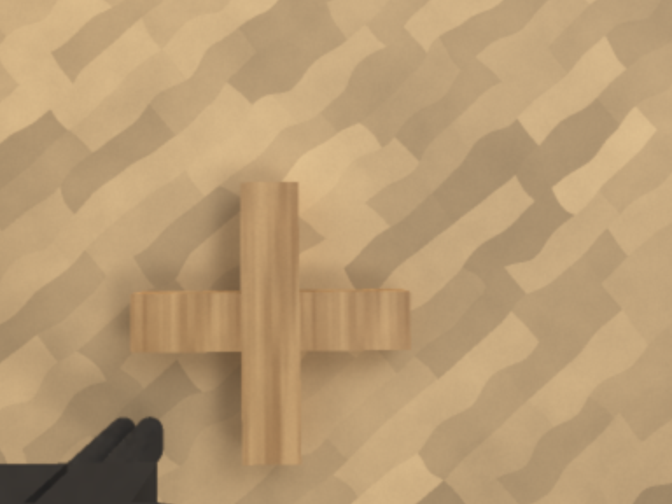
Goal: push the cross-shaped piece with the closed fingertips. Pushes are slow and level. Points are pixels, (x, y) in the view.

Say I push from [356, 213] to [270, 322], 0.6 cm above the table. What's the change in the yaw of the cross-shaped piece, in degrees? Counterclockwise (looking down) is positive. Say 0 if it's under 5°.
0
